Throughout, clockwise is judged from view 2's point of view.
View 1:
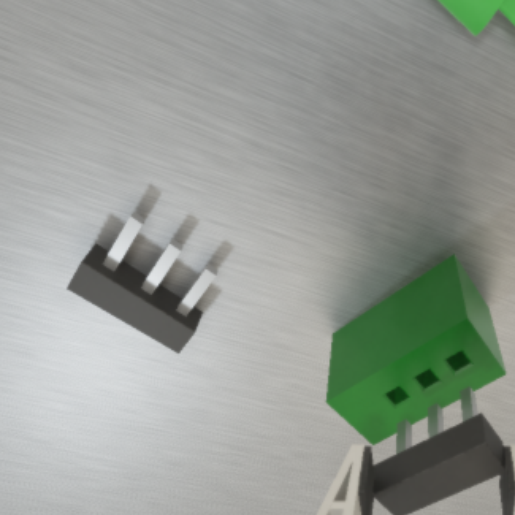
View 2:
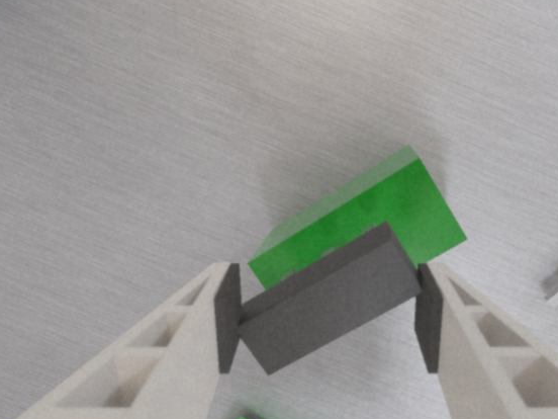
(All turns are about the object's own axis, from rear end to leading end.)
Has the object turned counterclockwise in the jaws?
yes

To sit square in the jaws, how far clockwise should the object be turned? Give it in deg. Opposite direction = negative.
32
